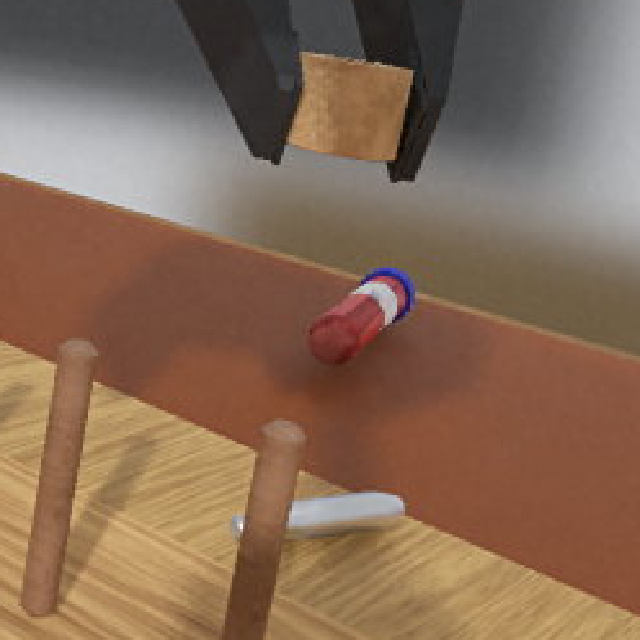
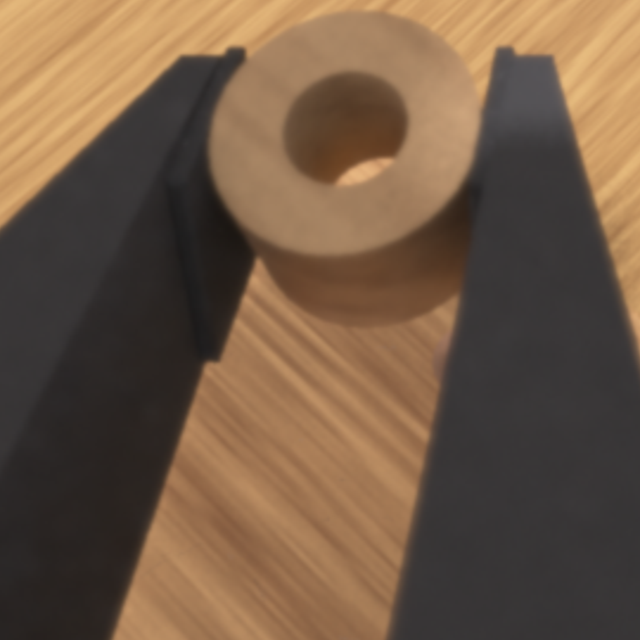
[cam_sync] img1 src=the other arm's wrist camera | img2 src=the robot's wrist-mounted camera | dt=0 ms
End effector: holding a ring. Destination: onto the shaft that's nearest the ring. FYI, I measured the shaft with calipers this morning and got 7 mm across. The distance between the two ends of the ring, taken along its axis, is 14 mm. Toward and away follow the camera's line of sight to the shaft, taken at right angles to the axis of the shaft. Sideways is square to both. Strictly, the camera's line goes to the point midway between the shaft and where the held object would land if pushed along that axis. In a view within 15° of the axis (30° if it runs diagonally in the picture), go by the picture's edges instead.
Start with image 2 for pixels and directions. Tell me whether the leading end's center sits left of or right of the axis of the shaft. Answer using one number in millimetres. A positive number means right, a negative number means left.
-2.2
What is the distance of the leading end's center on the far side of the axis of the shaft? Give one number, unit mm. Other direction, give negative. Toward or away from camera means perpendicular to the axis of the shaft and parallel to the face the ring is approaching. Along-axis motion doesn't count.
-3.5
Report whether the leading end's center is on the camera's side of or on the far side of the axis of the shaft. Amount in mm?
camera's side, 3.5 mm
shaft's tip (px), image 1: [285, 424]
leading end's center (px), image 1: [338, 150]
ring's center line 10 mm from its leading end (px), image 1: [351, 84]
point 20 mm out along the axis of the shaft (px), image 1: [310, 302]
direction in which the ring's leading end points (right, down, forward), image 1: [-0.15, 0.96, 0.22]
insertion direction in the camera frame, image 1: [-0.15, 0.96, 0.22]
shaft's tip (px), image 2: [467, 353]
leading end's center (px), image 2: [380, 210]
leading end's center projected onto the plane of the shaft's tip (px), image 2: [458, 397]
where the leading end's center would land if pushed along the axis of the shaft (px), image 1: [284, 415]
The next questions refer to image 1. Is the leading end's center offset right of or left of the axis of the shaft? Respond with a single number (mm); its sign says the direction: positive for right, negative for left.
-0.4
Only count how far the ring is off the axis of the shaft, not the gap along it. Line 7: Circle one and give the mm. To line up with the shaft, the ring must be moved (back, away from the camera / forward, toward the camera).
Forward, toward the camera, 4.1 mm
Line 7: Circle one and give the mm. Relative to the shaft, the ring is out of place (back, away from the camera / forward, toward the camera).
Back, away from the camera, 4.1 mm
